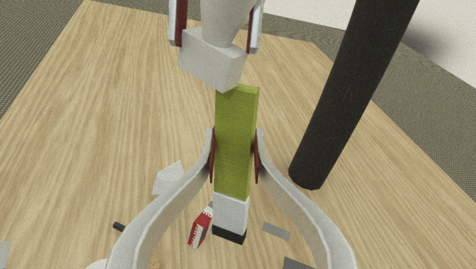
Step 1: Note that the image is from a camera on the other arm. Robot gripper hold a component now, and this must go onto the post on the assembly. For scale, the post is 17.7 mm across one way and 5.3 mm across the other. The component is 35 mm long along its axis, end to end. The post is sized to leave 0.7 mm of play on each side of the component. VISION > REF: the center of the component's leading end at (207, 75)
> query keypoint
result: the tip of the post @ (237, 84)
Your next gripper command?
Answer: Swing the component's tail end 12.6 degrees to the left and 6.8 degrees further from the camera, pivoting on its leading end. Turn it 10.1 degrees anticlockwise, as seen from its tail end. Shift the component 12.4 mm to the right. Then slide it straight on.
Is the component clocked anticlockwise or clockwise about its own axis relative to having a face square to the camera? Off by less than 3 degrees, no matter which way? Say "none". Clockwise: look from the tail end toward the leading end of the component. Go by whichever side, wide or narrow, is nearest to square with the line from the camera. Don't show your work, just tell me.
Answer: Clockwise
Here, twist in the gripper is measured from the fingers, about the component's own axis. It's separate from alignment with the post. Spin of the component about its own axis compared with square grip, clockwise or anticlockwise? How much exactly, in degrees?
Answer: Clockwise, 25.0 degrees
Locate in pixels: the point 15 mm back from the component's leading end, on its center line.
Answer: (215, 40)
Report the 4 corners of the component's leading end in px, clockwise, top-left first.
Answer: (175, 65), (194, 59), (238, 85), (222, 94)
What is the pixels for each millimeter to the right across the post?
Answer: 2.4
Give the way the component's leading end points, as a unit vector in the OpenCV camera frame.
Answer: [-0.27, 0.75, 0.60]
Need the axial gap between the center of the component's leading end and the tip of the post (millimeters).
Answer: 3.5 mm
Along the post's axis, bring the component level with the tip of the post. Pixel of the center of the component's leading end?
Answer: (207, 83)
